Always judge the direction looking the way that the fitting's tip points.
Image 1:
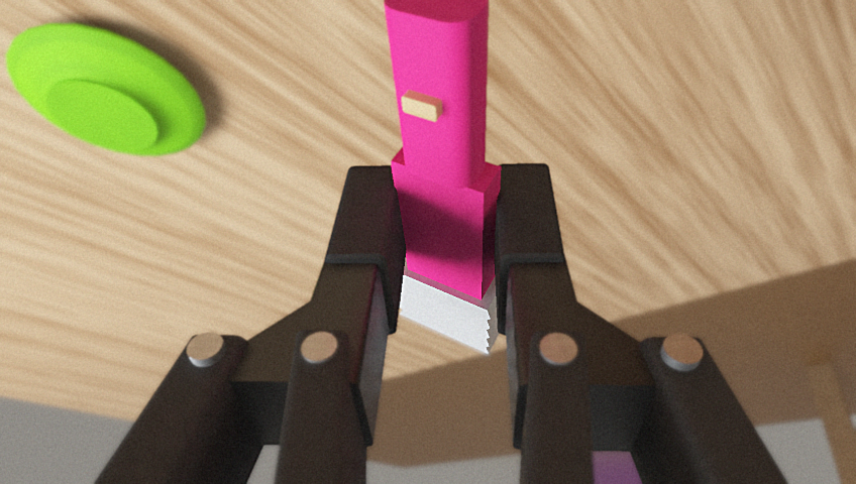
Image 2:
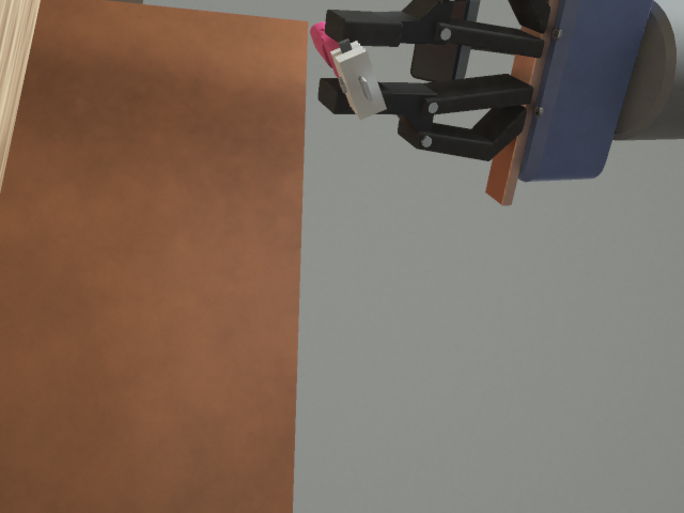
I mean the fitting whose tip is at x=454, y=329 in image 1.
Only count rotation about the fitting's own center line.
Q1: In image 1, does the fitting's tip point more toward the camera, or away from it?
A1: away
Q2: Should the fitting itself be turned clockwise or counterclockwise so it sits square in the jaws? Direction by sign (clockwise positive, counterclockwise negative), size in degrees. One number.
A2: -26.5
